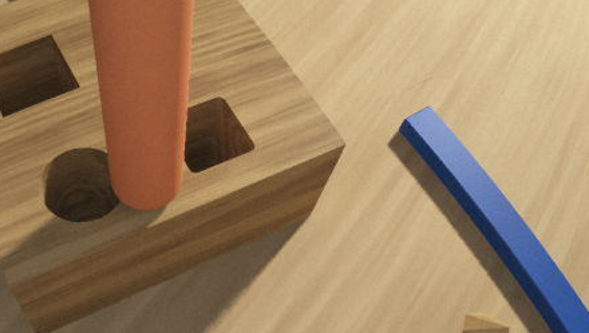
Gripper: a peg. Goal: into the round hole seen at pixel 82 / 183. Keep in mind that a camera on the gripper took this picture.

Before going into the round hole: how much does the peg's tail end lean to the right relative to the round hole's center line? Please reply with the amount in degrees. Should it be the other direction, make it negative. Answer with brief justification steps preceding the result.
Leading end at [146, 178]
50 mm back along its center line: [143, 64]
If it were straight, that would be at [147, 64]
The difference has a component of 4.3 px to the left
At about 4.54 px/mm, that's 4.3 / 4.54 = 0.9 mm
Its tail end leans asin(0.9 / 50) = 1° that way, so its leading end points to the right
So: -1
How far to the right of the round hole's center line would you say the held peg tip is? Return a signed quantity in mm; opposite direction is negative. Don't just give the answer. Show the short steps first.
Leading end at [146, 178], round hole at [82, 183]
Gap along the axis ≈ 2.8 mm
Pushed straight in, it lands at [146, 182]
Its miss has a component of 64.1 px to the right
Scale that way ≈ 3.44 px/mm
Offset = 64.1 / 3.44 = 18.6 mm
So: +18.6
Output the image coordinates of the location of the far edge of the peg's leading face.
[143, 148]
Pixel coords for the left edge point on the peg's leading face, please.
[110, 181]
